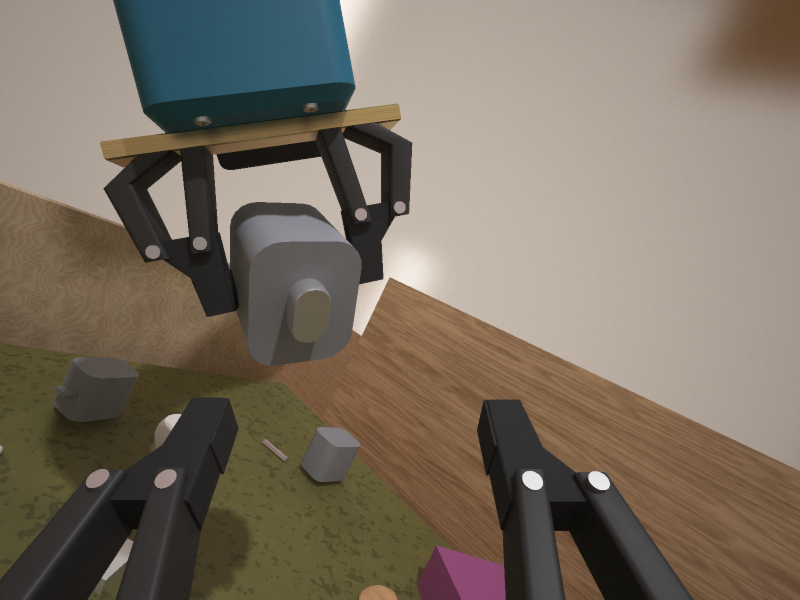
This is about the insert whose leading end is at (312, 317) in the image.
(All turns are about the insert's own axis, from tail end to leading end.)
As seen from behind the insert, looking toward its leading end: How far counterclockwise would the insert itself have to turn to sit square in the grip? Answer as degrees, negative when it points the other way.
-15

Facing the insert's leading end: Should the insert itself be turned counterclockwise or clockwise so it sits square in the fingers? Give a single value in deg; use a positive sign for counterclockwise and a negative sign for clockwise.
+15

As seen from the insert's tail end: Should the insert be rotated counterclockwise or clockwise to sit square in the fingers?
clockwise

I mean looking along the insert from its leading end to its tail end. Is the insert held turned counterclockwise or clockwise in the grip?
clockwise
